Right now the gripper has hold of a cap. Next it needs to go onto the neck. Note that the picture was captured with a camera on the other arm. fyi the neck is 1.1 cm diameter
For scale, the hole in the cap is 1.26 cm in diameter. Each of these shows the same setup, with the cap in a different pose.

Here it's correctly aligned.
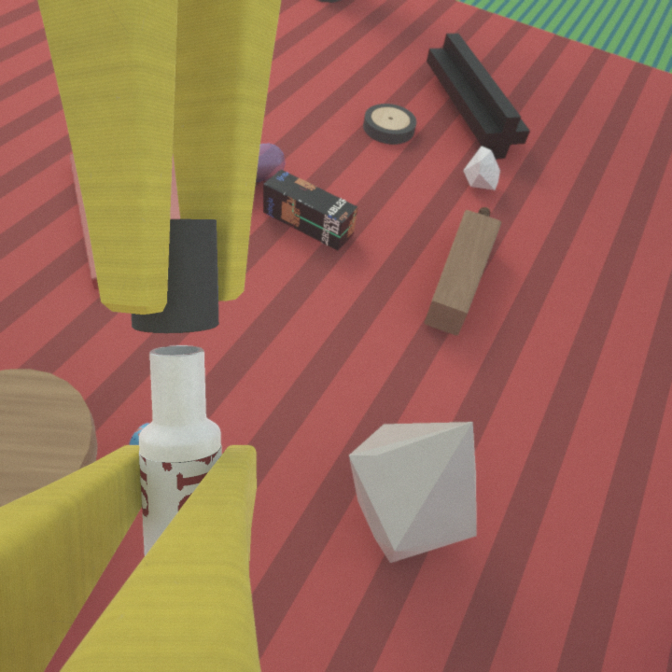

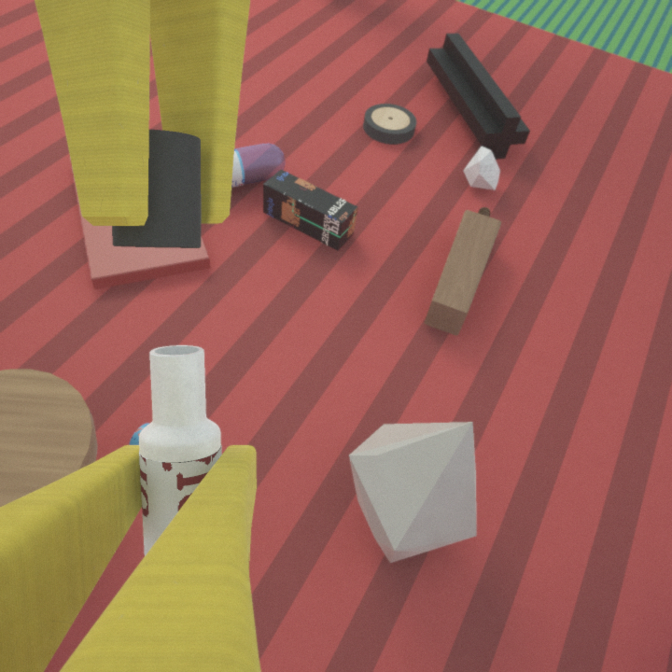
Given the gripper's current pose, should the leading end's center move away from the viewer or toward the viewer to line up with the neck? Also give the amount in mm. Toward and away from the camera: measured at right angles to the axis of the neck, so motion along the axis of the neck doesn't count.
2.9 mm toward
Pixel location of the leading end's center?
(157, 247)

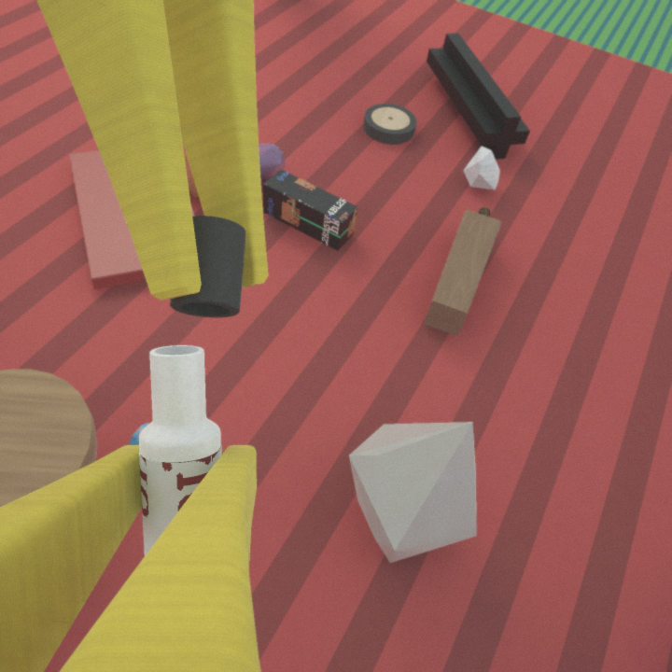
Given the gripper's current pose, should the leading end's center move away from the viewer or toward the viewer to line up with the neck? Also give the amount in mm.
28.4 mm toward
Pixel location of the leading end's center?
(205, 309)

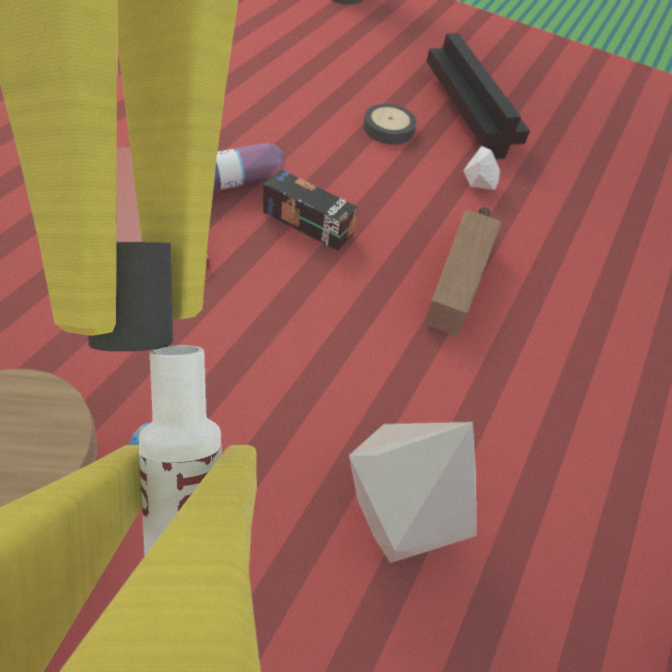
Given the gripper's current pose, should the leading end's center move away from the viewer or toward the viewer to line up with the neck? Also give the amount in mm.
7.7 mm toward
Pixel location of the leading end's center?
(131, 344)

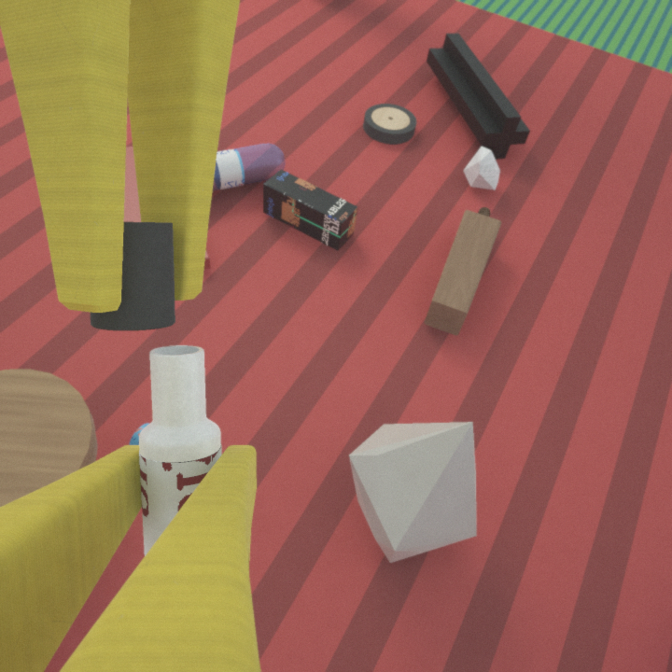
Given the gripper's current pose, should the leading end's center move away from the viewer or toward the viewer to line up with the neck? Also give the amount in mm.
8.8 mm toward
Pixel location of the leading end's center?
(133, 324)

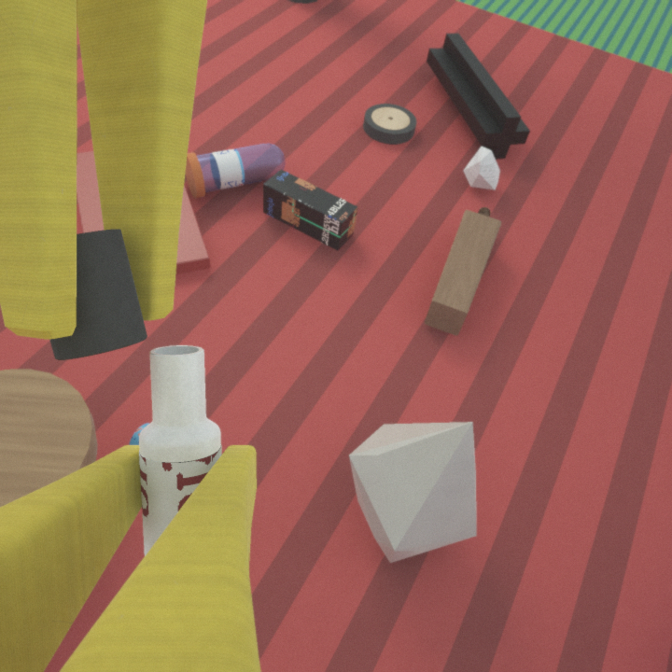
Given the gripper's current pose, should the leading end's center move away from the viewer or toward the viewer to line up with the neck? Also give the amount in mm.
3.2 mm away
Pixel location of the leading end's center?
(102, 348)

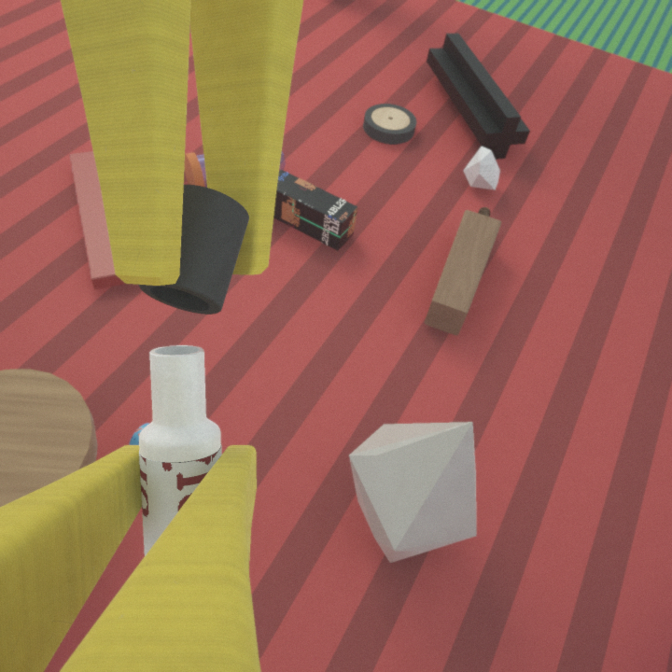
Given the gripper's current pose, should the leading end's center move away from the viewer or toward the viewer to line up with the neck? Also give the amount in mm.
1.1 mm toward
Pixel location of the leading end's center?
(180, 298)

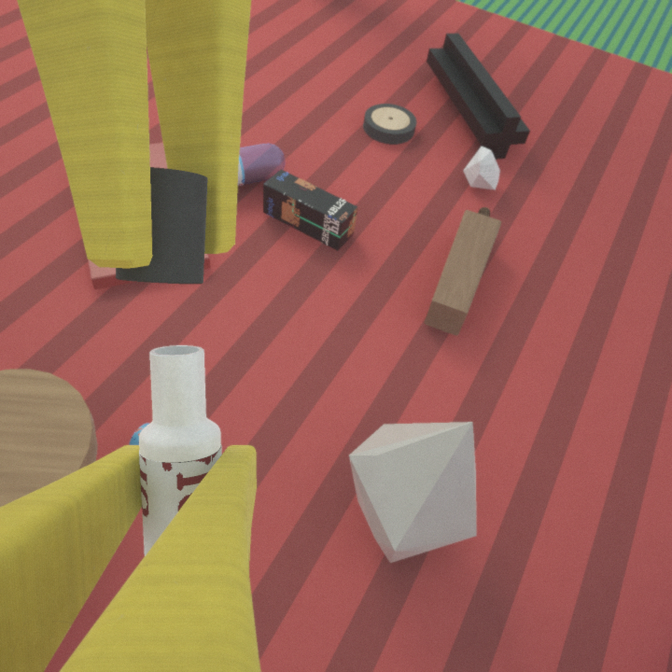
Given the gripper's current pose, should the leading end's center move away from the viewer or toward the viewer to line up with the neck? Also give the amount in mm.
2.7 mm toward
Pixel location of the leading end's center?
(160, 281)
